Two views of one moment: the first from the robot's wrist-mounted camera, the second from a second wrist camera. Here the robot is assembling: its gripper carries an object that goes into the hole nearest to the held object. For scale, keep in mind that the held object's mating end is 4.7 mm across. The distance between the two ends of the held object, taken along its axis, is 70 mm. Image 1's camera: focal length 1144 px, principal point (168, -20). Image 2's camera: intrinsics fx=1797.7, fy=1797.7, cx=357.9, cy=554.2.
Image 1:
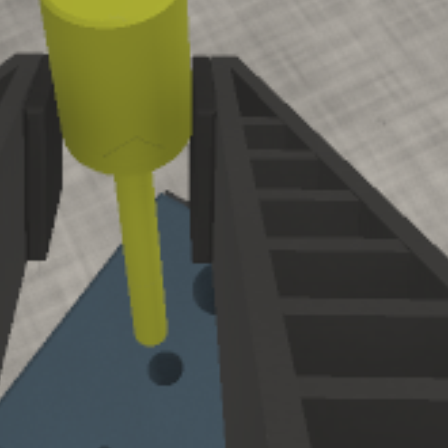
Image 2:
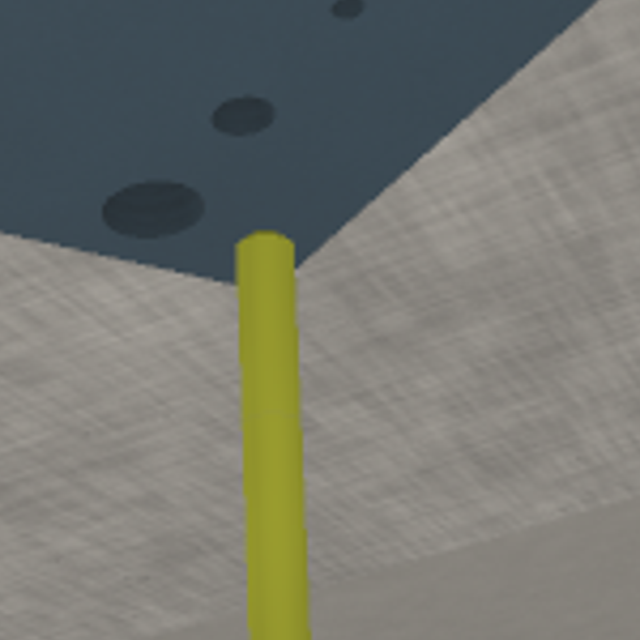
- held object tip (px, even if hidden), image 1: (151, 333)
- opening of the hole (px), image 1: (165, 368)
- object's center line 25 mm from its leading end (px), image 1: (139, 232)
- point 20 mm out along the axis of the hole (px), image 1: (144, 307)
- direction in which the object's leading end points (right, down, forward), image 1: [0.05, 0.73, 0.68]
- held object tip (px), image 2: (264, 239)
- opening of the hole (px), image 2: (243, 116)
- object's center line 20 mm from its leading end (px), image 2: (273, 471)
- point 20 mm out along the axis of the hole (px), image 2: (274, 325)
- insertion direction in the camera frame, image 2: [-0.14, -0.92, 0.36]
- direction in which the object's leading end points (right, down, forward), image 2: [-0.05, -0.96, 0.29]
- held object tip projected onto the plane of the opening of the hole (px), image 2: (246, 115)
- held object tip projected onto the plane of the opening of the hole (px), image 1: (163, 369)
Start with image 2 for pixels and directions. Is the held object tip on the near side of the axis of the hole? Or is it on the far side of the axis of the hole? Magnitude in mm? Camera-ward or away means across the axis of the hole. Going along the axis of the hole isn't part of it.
0.2 mm to the near side
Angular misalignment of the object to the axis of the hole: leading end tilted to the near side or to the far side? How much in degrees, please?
4° to the near side
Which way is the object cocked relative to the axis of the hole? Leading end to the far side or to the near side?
near side
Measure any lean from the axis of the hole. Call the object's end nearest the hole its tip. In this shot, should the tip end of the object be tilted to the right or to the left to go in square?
It should be tilted to the left.
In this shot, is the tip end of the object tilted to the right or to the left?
It's tilted to the right.
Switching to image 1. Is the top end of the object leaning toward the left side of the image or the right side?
Right side
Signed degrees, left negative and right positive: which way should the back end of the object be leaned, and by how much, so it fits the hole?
-7°
